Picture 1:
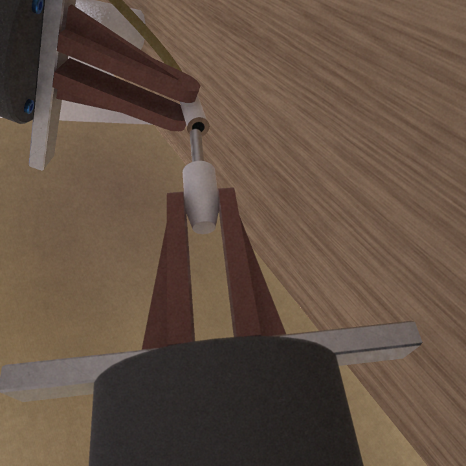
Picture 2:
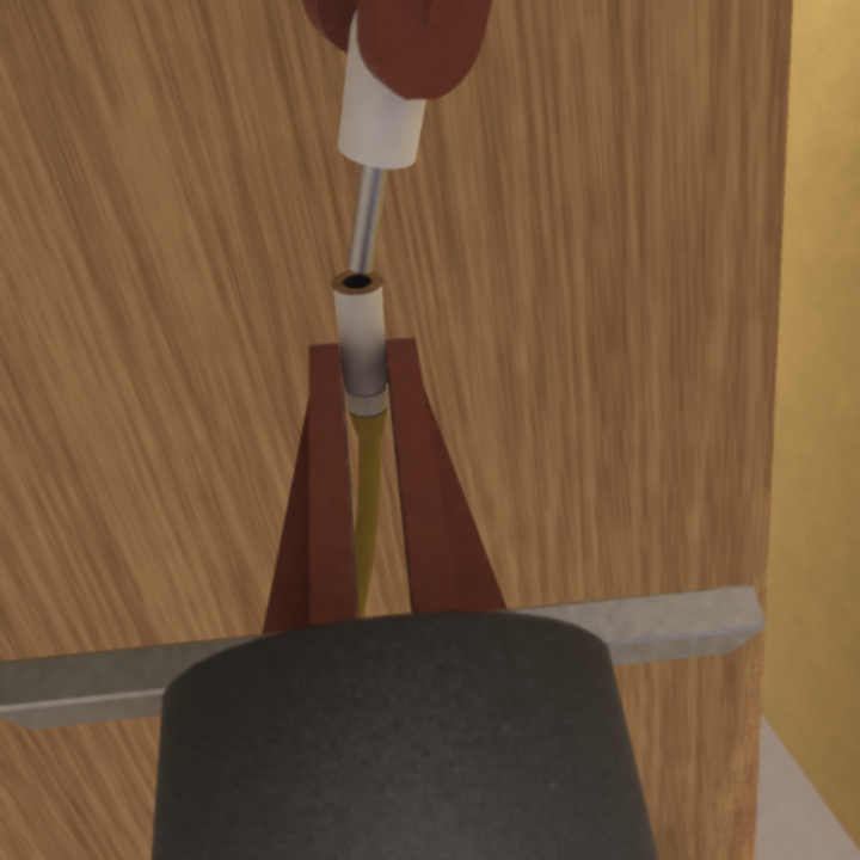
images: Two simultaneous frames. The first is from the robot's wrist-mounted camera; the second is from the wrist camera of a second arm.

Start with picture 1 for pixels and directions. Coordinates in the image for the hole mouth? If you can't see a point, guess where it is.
(198, 127)

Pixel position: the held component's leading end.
(195, 132)

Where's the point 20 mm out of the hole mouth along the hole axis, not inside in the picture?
(209, 162)

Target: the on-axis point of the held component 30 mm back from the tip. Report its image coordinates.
(201, 202)

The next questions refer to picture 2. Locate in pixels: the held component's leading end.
(359, 269)

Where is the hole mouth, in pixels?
(357, 281)

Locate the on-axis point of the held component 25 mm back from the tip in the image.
(384, 97)

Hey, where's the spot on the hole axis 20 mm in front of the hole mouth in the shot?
(346, 150)

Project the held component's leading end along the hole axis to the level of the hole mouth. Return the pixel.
(361, 286)

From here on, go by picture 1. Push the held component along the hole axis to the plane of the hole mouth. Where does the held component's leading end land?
(193, 127)

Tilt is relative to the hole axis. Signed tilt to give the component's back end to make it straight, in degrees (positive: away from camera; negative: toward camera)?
-8°

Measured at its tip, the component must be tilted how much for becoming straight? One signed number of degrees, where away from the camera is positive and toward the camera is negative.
+8°

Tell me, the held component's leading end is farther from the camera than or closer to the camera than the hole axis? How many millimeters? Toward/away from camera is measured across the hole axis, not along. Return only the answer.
Closer, 0.4 mm

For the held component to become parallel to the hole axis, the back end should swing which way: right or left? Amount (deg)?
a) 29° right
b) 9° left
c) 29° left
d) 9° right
d

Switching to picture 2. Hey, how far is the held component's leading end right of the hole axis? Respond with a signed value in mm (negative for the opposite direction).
0.6

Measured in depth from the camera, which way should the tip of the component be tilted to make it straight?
Toward the camera

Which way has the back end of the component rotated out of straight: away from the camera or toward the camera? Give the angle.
Toward the camera, 3°
